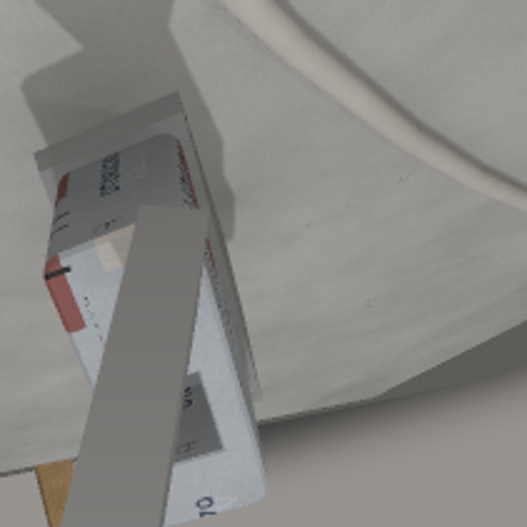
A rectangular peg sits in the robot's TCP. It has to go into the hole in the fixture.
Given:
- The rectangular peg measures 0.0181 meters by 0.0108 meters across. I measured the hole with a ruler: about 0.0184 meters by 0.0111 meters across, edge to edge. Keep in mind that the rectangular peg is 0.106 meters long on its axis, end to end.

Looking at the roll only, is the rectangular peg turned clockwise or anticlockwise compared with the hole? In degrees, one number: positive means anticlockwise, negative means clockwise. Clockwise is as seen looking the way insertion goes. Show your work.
Across its tip, its midline runs from [145, 254] to [197, 258]
Matched to the hole, that would run from [146, 263] to [196, 249]
So it's rolled about 22° clockwise
=> -22

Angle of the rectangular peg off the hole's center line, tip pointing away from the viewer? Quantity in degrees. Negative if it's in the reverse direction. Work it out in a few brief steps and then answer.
If it were straight, the rectangular peg would be seen about 23° from end-on
It's seen about 33° from end-on
Its rear end leans 33 - 23 = 10° away from the viewer, so its tip points toward the viewer
=> -10

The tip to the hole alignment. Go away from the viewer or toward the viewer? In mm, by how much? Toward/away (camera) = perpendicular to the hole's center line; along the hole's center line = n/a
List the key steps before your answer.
Tip at [171, 256], hole at [183, 421]
Gap along the axis ≈ 3.9 mm
Pushed straight in, it lands at [170, 246]
Its miss has a component of 174.2 px toward the viewer
Scale that way ≈ 5.07 px/mm
Offset = 174.2 / 5.07 = 34.4 mm
=> Away, 34.4 mm
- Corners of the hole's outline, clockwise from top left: [141, 391], [198, 372], [223, 450], [170, 465]
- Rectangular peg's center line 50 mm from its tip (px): [127, 479]
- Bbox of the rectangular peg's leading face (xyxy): [143, 207, 202, 300]
